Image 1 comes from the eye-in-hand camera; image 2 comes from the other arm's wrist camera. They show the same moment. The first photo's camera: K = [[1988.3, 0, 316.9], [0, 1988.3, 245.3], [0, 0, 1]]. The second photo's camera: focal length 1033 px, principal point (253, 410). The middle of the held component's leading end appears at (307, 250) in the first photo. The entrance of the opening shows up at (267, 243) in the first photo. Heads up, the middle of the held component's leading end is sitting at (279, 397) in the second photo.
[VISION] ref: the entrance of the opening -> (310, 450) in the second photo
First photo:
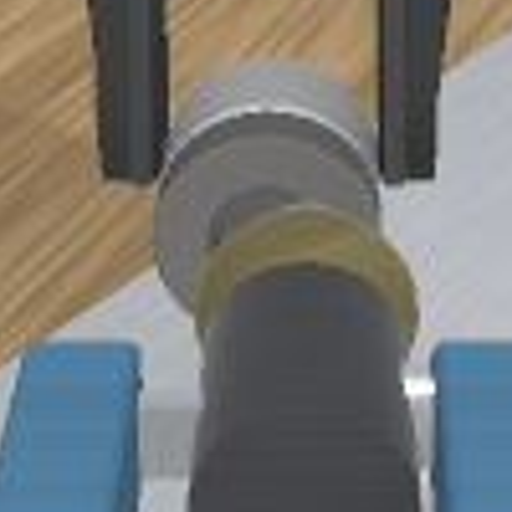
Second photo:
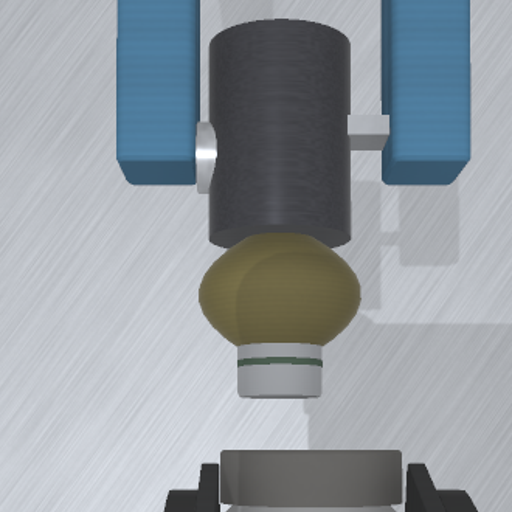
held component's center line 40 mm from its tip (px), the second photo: (279, 91)
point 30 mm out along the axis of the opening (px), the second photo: (310, 224)
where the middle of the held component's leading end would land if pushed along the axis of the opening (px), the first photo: (307, 220)
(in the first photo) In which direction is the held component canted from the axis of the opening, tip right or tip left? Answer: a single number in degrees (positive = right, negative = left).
0.0
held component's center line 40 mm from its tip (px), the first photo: (304, 472)
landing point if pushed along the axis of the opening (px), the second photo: (279, 450)
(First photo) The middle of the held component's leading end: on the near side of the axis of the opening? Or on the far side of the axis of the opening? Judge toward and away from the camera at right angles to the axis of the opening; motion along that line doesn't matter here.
near side
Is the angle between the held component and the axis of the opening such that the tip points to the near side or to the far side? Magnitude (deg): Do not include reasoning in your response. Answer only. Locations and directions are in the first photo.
0.0°
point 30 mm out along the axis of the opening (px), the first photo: (259, 394)
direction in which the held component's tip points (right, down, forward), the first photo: [0.00, -0.45, 0.89]
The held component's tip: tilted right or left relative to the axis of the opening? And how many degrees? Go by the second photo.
0.0°
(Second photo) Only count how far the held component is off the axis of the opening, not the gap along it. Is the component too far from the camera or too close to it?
Too close to the camera, by 2.9 mm.
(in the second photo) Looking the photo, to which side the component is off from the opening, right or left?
Left
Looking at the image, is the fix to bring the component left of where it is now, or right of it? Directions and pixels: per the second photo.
The fix is to bring it right.
